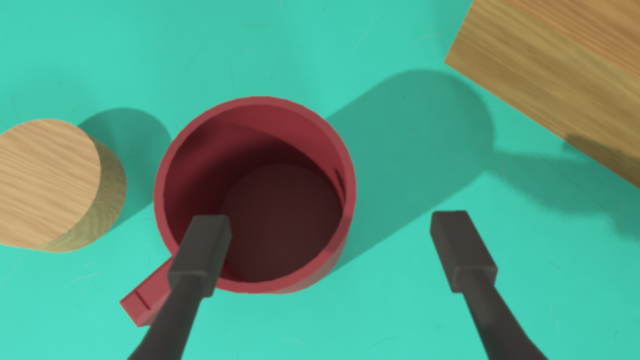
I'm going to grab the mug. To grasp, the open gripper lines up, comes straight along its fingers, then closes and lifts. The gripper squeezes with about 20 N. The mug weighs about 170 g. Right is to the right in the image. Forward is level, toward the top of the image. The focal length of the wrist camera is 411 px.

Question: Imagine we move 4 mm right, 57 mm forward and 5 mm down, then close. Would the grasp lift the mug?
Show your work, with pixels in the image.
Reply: Open fingertips: [253, 75] and [426, 70]
Their height above the table: 83 mm
Way in: clear.
Between the pads: nothing. They close 6 mm to the side of it.
Answer: No

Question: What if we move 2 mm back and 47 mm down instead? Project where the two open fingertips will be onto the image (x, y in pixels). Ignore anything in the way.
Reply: [256, 248] and [404, 245]

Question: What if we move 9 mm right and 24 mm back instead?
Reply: [254, 303] and [465, 300]

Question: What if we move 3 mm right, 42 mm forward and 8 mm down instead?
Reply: [251, 114] and [426, 110]

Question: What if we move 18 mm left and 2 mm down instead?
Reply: [176, 228] and [372, 224]

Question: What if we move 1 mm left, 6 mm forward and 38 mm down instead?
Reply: [250, 226] and [404, 222]

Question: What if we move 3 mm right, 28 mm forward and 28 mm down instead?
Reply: [259, 167] and [417, 164]

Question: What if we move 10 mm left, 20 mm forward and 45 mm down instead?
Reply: [235, 198] and [380, 194]

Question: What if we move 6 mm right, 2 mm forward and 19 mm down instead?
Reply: [260, 229] and [435, 226]
